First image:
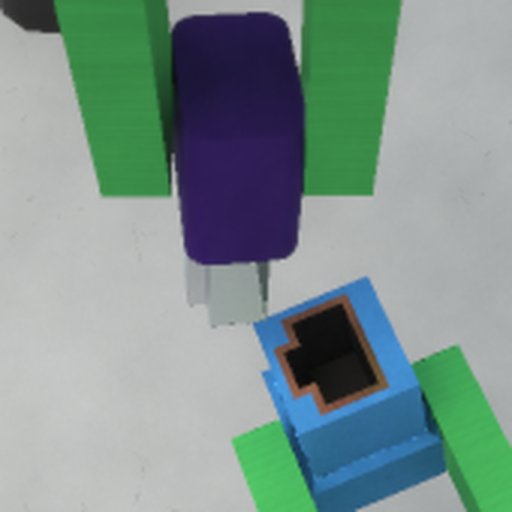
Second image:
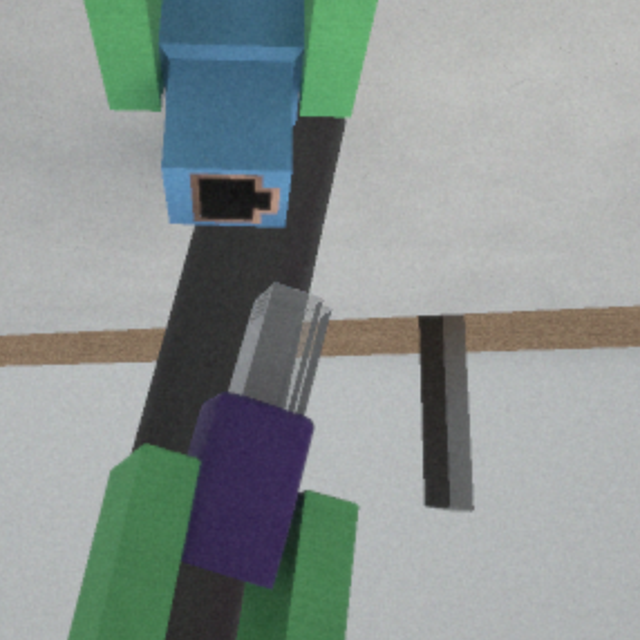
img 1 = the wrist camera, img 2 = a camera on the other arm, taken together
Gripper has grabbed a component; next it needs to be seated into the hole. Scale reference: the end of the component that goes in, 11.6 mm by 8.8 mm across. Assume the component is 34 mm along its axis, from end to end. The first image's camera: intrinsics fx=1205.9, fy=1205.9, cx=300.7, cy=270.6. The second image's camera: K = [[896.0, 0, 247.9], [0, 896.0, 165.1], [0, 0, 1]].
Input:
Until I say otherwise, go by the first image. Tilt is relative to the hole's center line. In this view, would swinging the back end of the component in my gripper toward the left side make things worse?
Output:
No
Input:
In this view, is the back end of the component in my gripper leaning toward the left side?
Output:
No
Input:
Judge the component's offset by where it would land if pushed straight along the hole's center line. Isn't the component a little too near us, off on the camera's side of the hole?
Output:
No
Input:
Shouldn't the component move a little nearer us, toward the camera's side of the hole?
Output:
Yes
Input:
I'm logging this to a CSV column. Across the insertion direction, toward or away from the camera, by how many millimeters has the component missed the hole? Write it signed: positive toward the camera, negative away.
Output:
-8.1
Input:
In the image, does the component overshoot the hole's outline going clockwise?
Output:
Yes.
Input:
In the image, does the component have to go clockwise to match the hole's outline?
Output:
No.
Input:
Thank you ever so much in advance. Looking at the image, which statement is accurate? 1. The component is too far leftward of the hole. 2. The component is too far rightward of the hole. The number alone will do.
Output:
1
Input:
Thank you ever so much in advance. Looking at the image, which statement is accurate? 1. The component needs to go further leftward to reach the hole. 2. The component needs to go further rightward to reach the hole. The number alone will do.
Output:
2
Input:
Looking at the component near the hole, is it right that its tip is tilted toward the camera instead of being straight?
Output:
Yes
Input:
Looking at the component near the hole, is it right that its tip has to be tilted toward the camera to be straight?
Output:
No
